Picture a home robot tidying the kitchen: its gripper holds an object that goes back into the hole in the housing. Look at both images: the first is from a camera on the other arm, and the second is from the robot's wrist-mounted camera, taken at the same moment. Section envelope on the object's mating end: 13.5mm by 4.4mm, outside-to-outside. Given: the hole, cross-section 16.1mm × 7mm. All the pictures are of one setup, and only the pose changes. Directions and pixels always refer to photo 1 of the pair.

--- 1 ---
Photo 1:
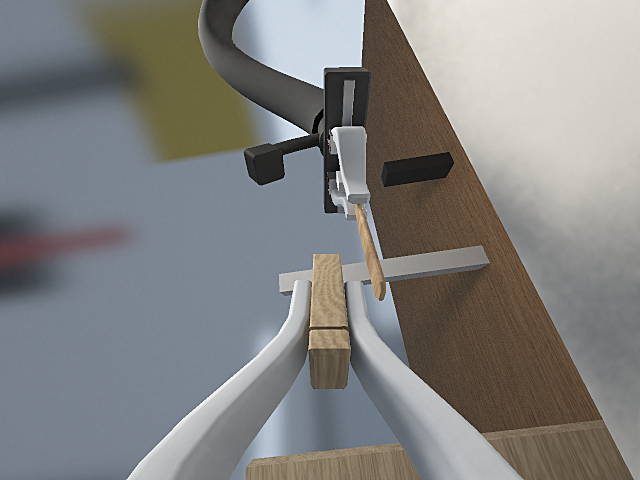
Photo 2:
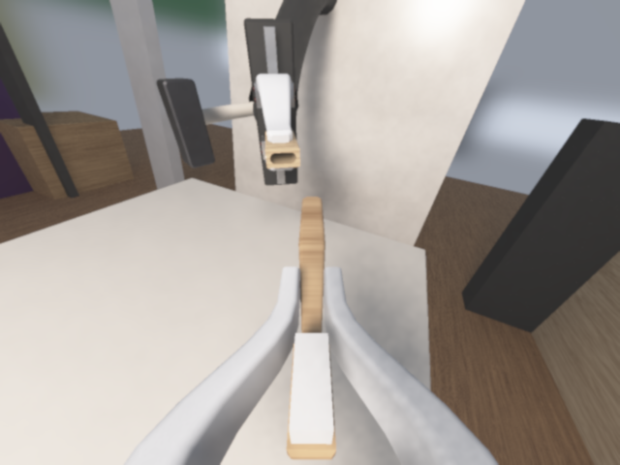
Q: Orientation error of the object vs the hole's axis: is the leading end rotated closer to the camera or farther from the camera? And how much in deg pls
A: 9° farther
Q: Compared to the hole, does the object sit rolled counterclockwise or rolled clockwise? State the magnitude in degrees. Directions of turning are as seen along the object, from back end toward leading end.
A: 0°

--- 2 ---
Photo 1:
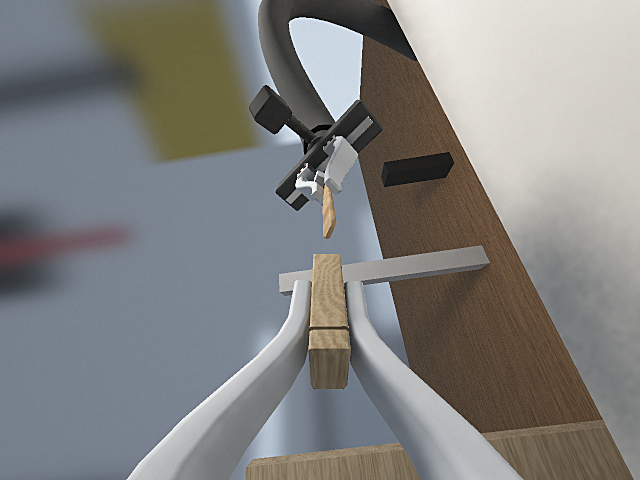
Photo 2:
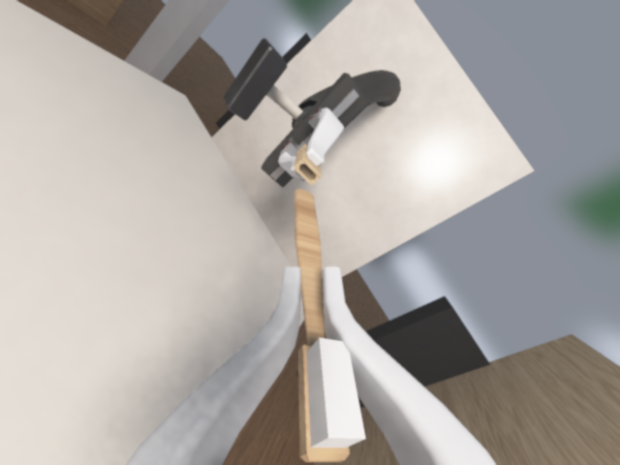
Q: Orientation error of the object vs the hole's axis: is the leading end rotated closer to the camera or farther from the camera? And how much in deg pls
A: 5° closer
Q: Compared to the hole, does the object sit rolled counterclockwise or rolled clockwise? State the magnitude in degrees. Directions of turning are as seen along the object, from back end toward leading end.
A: 22° counterclockwise

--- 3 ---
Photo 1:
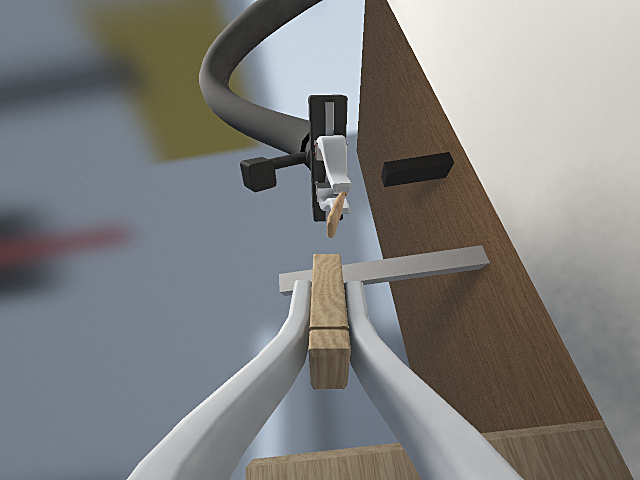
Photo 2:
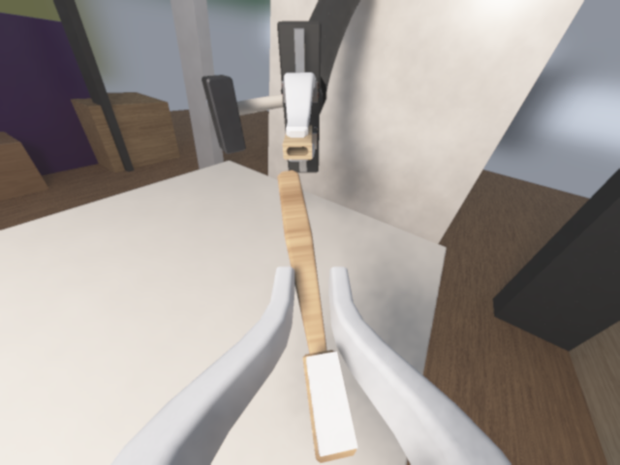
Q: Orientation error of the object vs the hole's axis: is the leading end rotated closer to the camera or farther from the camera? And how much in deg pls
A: 10° closer
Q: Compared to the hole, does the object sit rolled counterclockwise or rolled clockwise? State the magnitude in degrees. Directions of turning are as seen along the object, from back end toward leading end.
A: 0°

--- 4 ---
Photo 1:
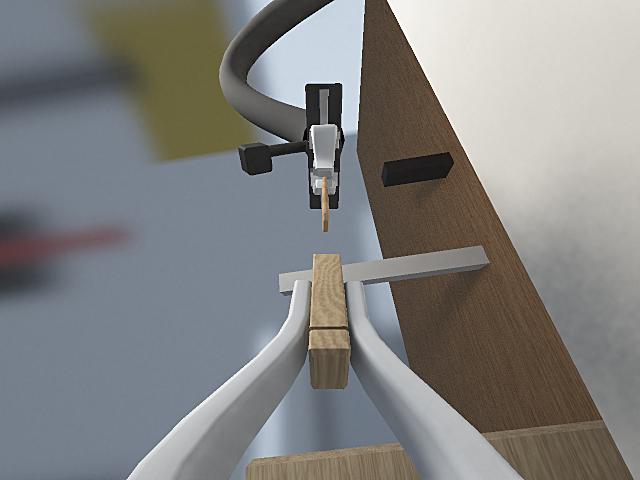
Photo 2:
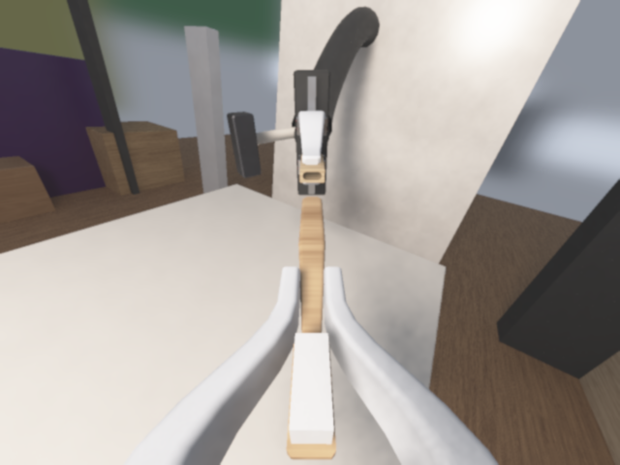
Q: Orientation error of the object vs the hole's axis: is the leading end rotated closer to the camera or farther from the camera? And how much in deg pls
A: 0°
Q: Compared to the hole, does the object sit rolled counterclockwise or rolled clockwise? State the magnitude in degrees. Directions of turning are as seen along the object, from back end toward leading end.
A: 0°

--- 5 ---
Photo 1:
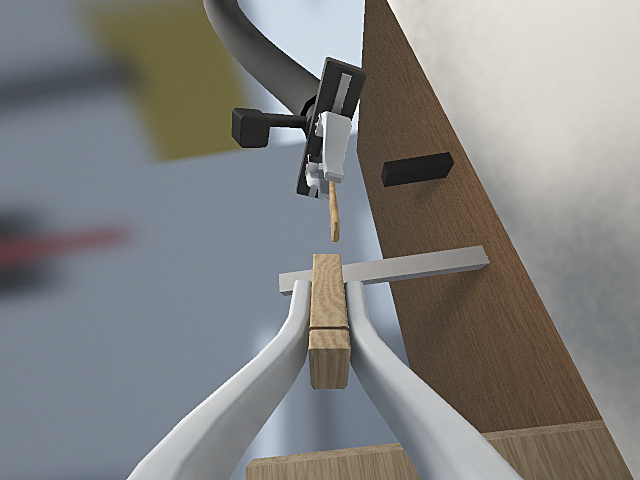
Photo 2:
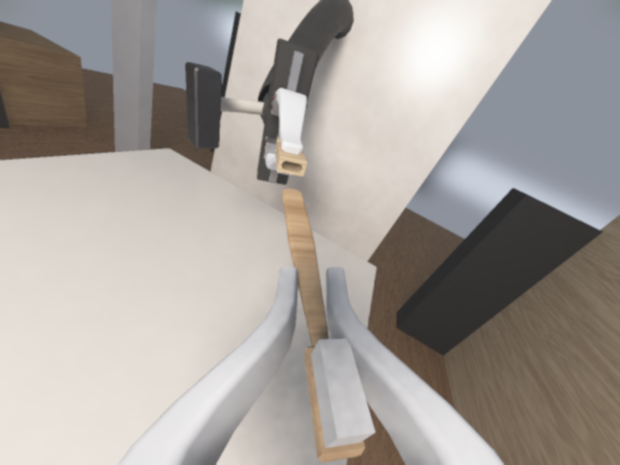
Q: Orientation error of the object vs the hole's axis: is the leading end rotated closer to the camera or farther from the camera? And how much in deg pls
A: 0°
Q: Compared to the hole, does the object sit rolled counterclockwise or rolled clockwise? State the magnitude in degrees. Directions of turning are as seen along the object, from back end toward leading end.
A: 2° counterclockwise
